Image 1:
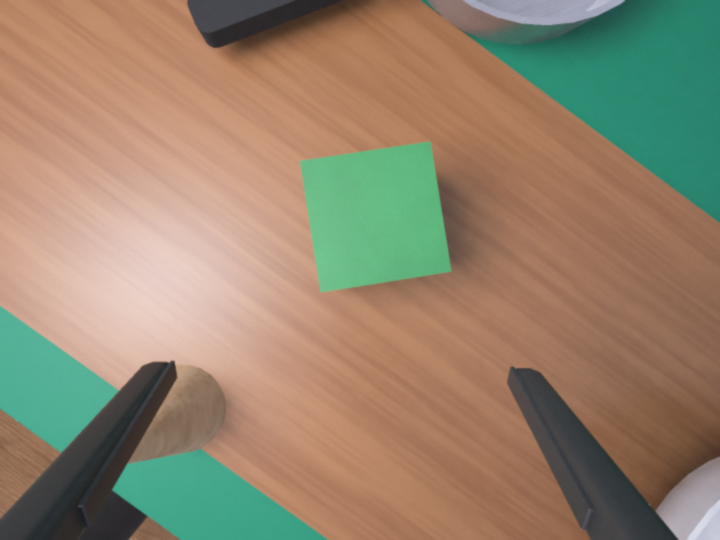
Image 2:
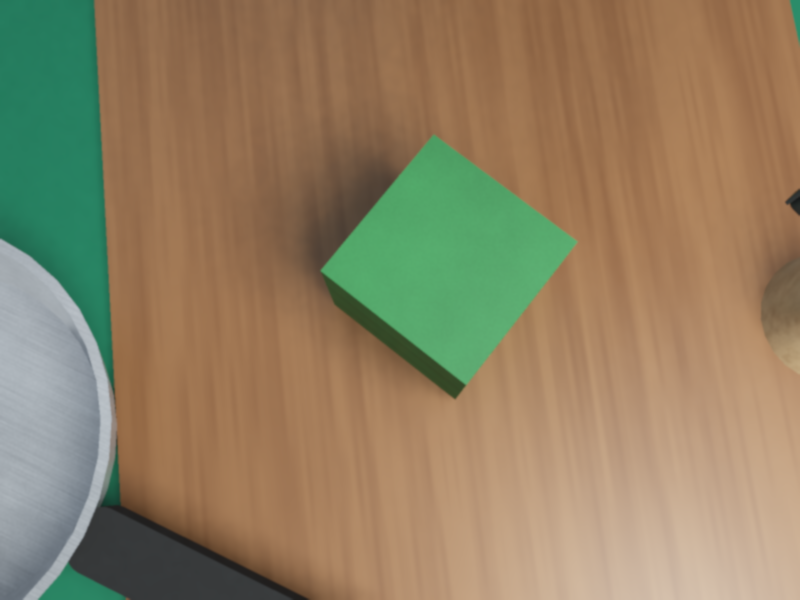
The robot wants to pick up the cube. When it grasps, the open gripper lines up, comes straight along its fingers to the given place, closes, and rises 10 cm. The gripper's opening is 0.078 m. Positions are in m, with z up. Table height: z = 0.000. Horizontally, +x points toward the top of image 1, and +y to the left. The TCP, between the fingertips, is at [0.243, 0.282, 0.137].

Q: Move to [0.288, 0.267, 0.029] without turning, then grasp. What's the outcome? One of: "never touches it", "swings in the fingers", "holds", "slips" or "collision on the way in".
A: holds

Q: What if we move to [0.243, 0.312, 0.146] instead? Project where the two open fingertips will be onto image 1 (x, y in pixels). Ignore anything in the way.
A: [13, 379] and [387, 385]

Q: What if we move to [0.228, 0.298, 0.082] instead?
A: [194, 378] and [409, 381]

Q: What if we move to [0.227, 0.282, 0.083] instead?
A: [236, 380] and [452, 384]

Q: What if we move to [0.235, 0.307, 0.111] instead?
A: [126, 377] and [394, 381]

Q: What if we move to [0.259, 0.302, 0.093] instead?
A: [169, 293] and [401, 298]

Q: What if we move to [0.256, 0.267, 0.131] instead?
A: [247, 311] and [558, 317]

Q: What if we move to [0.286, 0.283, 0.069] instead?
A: [244, 221] and [442, 227]

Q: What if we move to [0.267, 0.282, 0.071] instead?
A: [244, 269] and [444, 274]
